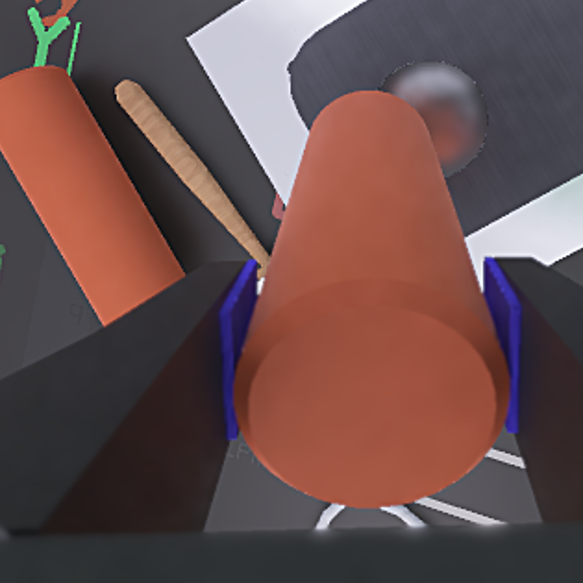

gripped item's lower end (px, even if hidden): (369, 148)
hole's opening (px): (427, 120)
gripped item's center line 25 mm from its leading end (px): (369, 186)

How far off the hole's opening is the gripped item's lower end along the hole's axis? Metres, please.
Hard to tell from nearly end-on: about 0.0180 to 0.0360 m. A side view would help.
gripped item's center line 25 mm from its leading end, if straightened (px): (351, 160)
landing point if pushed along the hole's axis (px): (379, 141)

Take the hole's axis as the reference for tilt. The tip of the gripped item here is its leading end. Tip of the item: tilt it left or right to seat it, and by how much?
Right by 8°

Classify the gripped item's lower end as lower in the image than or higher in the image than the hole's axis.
lower

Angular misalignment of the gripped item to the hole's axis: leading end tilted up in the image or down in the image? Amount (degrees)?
13° up

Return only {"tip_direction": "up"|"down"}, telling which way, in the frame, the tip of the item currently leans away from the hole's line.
{"tip_direction": "up"}
